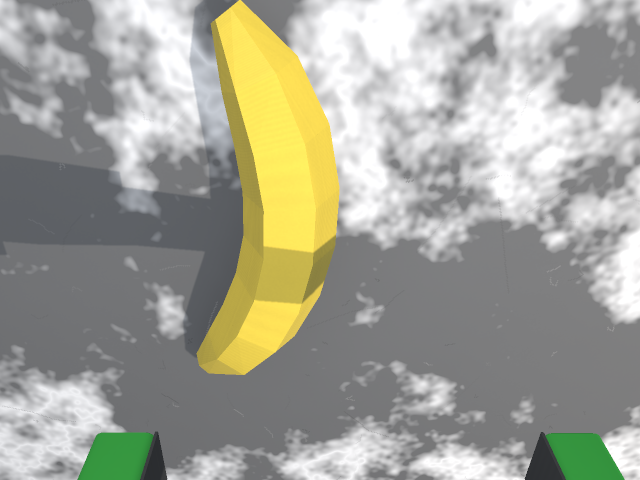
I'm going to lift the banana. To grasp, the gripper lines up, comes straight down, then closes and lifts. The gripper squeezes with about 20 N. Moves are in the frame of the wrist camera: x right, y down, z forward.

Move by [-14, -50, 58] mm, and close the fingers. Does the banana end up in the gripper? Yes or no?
Yes
